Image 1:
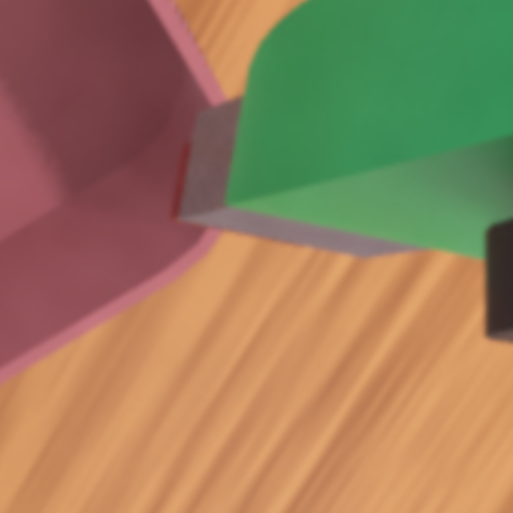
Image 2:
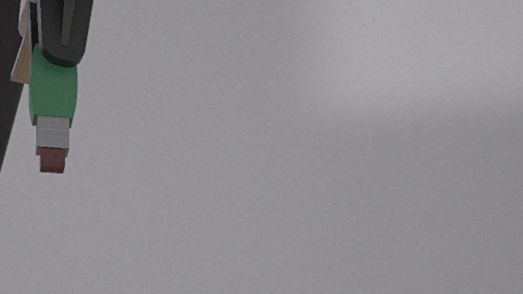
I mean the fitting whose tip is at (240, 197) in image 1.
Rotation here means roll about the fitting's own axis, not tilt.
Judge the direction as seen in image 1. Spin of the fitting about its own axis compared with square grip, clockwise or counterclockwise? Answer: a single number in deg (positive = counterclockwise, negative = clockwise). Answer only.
-10
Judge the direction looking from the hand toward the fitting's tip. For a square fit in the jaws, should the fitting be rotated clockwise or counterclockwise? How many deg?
10 deg counterclockwise
